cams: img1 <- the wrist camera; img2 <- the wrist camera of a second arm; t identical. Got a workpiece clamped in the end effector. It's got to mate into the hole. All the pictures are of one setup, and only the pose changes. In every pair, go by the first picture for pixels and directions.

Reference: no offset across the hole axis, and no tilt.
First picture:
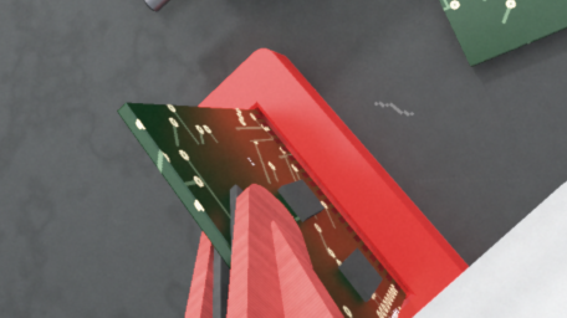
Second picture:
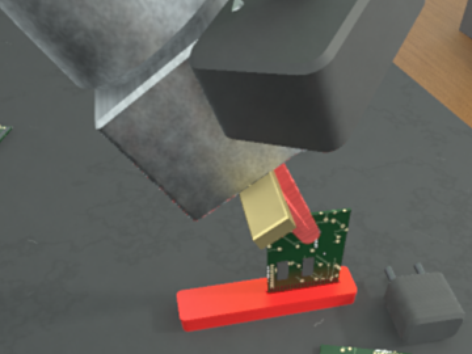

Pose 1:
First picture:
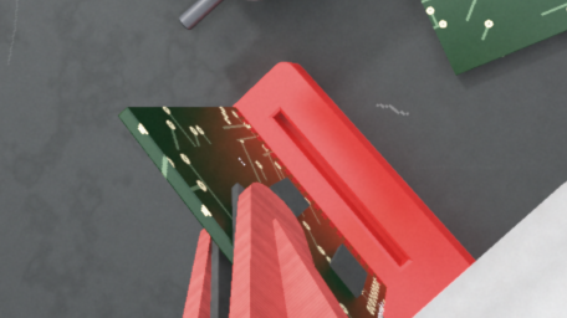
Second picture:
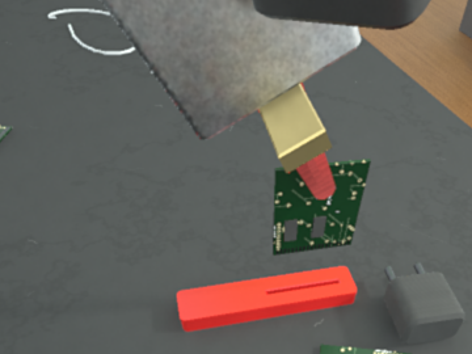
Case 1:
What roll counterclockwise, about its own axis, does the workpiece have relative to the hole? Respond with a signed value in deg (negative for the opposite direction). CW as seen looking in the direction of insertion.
0
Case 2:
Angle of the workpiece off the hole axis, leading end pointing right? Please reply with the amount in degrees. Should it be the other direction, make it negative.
-3
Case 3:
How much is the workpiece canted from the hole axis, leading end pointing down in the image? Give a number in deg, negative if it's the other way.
3
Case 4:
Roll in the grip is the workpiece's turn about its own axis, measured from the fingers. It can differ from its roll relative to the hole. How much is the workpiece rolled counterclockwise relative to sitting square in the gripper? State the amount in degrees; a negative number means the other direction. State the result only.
0
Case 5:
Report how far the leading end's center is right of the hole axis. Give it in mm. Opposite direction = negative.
-1.2
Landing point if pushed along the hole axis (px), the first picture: (331, 173)

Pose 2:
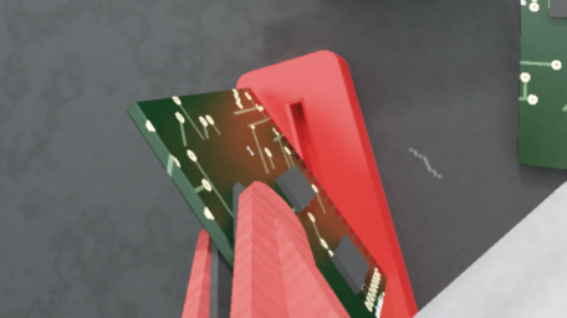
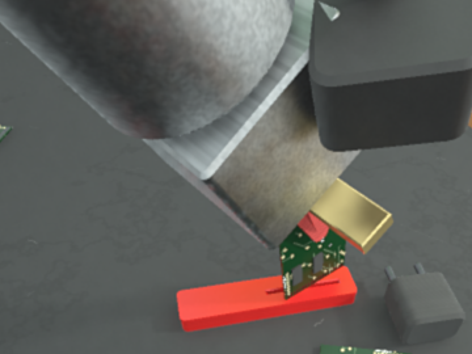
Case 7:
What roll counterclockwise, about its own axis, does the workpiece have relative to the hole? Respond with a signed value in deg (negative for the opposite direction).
22
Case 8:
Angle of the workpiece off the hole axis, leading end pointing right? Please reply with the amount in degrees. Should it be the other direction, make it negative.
-3
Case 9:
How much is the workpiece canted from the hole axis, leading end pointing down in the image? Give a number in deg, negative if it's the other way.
-5
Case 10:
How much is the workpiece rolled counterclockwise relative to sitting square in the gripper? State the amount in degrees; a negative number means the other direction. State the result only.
-5
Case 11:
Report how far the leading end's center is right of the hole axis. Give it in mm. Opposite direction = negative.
-1.3
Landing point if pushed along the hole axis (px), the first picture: (315, 179)
